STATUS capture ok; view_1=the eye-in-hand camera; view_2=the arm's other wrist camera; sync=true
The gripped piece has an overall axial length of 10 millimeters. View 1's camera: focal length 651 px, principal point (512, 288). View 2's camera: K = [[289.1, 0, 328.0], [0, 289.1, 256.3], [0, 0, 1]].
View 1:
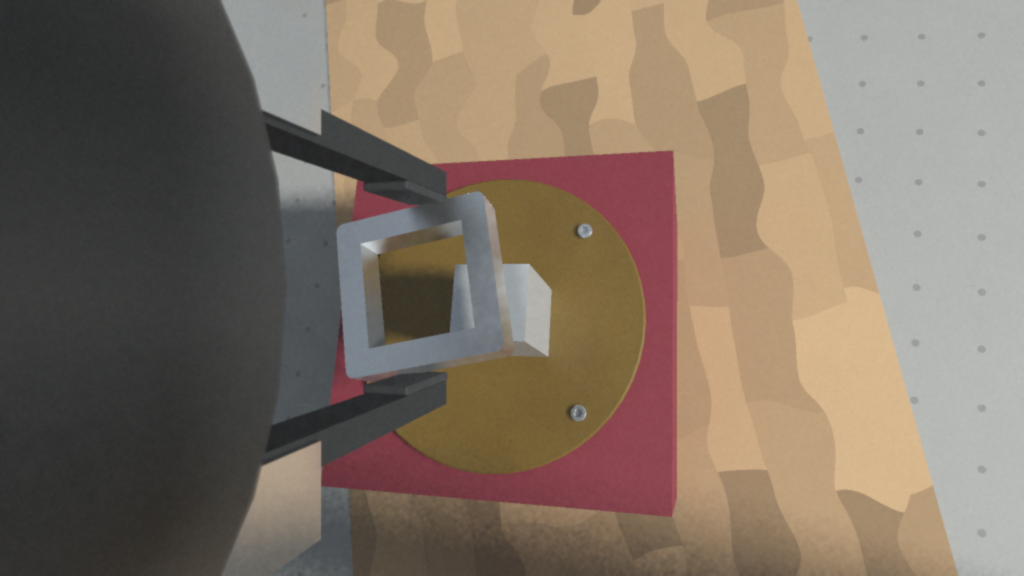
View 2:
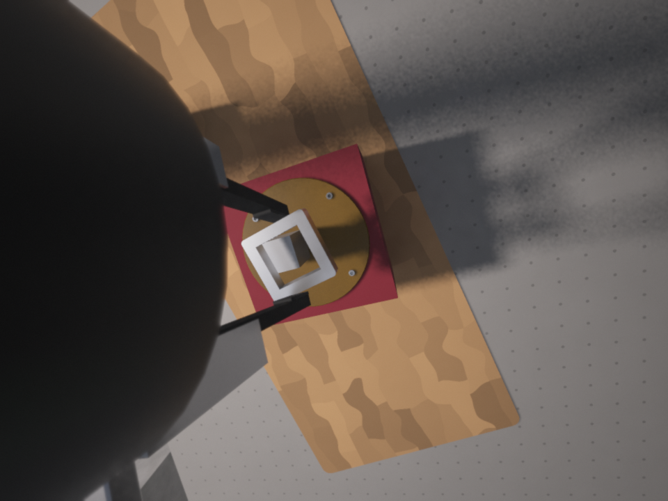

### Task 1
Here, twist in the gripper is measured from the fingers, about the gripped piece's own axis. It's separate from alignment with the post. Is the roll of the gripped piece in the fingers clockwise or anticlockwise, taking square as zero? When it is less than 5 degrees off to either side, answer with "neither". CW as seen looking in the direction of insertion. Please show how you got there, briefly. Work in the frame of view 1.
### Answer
Across its leading end, its midline runs from (422, 220) to (438, 369)
Square in the fingers, that would run from (436, 218) to (422, 370)
So it's rolled about 12° anticlockwise
=> anticlockwise

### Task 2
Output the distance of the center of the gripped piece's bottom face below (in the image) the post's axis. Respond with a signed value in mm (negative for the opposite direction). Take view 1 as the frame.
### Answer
-0.8

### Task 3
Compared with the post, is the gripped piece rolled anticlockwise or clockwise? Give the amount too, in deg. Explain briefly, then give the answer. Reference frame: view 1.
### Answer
Across its leading end, its midline runs from (422, 220) to (438, 369)
Matched to the post, that would run from (436, 218) to (423, 370)
So it's rolled about 12° anticlockwise
=> anticlockwise, 12 degrees

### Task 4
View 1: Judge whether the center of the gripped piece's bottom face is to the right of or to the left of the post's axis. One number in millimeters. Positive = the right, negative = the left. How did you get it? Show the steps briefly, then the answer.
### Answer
Leading end at (430, 292), post at (488, 301)
Gap along the axis ≈ 11.5 mm
Pushed straight on, it lands at (445, 301)
Its miss has a component of 44.1 px to the left
Scale that way ≈ 3.36 px/mm
Offset = 44.1 / 3.36 = 13.1 mm
=> -13.1
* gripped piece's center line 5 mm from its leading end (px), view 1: (422, 288)
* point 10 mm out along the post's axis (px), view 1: (478, 293)
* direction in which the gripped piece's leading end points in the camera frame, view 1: [0.26, 0.23, 0.94]
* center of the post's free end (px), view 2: (279, 255)
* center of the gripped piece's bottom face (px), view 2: (292, 254)
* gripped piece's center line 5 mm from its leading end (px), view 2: (290, 256)
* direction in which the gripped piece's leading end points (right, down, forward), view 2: [0.16, -0.22, 0.96]
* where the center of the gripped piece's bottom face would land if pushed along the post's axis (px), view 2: (297, 250)
